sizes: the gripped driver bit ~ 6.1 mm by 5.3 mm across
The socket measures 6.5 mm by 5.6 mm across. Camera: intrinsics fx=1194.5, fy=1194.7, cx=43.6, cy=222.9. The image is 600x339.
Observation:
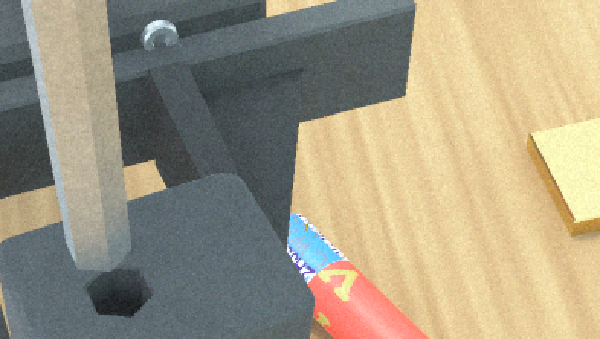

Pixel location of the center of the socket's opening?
(119, 290)

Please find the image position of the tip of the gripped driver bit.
(99, 248)

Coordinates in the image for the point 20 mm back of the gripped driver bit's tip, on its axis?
(79, 112)

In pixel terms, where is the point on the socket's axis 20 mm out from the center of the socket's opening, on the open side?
(108, 143)

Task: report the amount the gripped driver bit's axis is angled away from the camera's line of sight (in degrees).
33

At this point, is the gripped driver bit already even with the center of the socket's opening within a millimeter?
no

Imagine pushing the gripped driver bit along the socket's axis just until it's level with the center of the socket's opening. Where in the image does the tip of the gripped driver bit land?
(102, 283)

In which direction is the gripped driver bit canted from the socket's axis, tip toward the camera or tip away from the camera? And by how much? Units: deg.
7° away

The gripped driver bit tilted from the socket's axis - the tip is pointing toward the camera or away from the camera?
away

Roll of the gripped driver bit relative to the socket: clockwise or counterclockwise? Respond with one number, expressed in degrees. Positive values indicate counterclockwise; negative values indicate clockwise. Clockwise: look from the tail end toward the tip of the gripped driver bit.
+1

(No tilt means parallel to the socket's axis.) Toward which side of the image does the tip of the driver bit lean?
Right

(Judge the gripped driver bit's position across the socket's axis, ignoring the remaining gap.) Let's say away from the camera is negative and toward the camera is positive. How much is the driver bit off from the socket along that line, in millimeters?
-1 mm
